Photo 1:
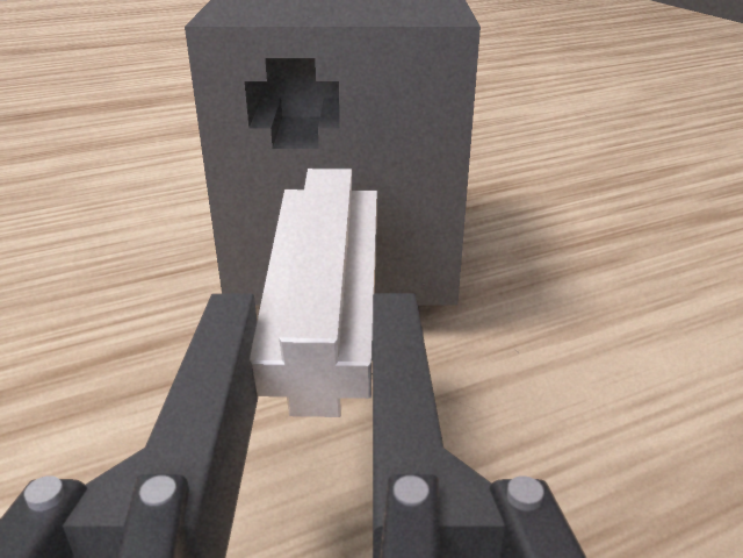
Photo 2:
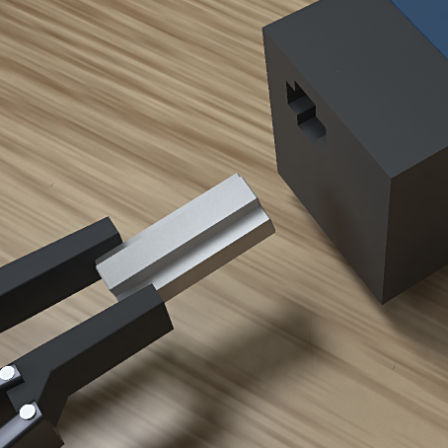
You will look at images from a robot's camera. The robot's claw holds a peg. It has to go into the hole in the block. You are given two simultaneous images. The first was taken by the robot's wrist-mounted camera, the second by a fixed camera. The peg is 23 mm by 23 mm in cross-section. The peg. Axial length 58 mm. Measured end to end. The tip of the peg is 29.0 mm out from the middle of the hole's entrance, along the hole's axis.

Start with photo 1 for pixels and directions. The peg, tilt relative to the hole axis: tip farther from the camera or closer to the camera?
Closer
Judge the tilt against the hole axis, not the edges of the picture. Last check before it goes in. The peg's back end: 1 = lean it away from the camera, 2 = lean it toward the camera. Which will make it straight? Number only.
2
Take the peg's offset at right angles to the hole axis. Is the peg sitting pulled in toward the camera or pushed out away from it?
Pushed out away from the camera, 13.8 mm.
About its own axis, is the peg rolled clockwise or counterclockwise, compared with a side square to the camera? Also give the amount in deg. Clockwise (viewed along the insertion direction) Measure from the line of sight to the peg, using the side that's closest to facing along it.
7.6° counterclockwise
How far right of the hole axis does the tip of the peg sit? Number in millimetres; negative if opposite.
15.0
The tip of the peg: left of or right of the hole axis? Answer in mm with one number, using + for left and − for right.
-15.0
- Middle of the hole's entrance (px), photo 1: (292, 105)
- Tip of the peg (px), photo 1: (331, 206)
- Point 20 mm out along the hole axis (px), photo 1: (285, 131)
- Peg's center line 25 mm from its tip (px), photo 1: (324, 270)
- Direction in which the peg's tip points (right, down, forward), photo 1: [0.02, -0.66, 0.75]
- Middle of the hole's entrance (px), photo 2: (306, 115)
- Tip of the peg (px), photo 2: (257, 202)
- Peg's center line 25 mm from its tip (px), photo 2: (196, 239)
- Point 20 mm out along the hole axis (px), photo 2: (257, 140)
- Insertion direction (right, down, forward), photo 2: [0.81, -0.48, 0.34]
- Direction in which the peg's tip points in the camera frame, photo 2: [0.82, -0.53, 0.19]
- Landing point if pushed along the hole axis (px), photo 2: (325, 164)
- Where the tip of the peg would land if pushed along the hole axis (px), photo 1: (336, 161)
